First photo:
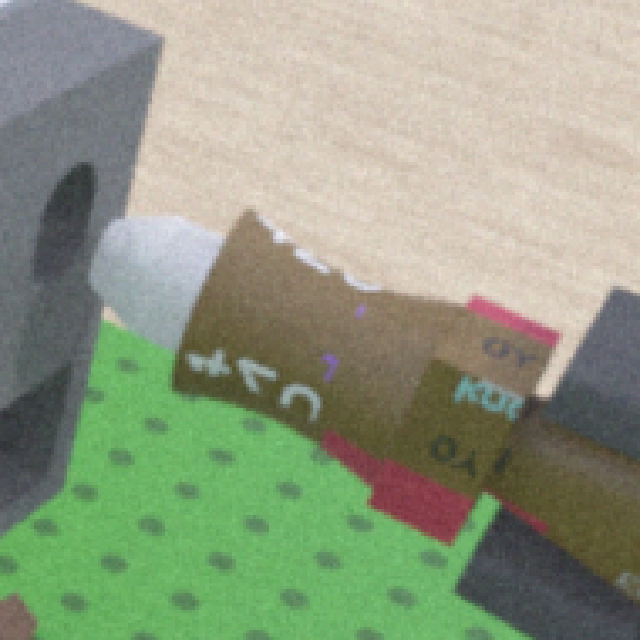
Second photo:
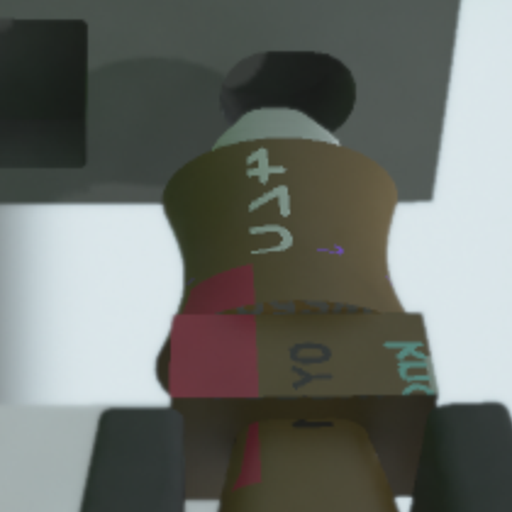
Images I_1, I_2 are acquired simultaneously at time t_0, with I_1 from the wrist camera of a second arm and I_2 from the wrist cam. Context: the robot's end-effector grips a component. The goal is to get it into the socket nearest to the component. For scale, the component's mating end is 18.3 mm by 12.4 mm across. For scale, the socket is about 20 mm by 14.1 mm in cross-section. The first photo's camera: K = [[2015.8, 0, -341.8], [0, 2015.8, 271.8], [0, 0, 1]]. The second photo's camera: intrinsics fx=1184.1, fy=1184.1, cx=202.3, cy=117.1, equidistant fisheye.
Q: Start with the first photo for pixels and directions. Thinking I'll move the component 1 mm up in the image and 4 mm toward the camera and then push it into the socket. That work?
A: No. Swing the component's back end 10° toward the camera, pivoting on its tip. Twist it 3° clockwise, as seen from its back end. Then make that move, and slide it straight in.
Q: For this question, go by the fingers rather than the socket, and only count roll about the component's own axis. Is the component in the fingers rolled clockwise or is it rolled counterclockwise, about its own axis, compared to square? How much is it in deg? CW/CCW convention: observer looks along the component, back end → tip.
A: 0°
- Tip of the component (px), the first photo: [103, 250]
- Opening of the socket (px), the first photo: [64, 225]
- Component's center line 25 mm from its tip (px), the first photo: [267, 328]
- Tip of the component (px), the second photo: [274, 130]
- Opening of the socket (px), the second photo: [288, 96]
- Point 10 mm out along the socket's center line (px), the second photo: [299, 126]
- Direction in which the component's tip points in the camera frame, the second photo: [0.00, -0.55, 0.83]
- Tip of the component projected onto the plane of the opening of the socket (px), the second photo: [268, 113]
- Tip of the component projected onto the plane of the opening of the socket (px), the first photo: [71, 235]
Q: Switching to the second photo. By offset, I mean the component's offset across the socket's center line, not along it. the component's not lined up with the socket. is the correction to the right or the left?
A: to the right
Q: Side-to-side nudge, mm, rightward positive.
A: 4 mm
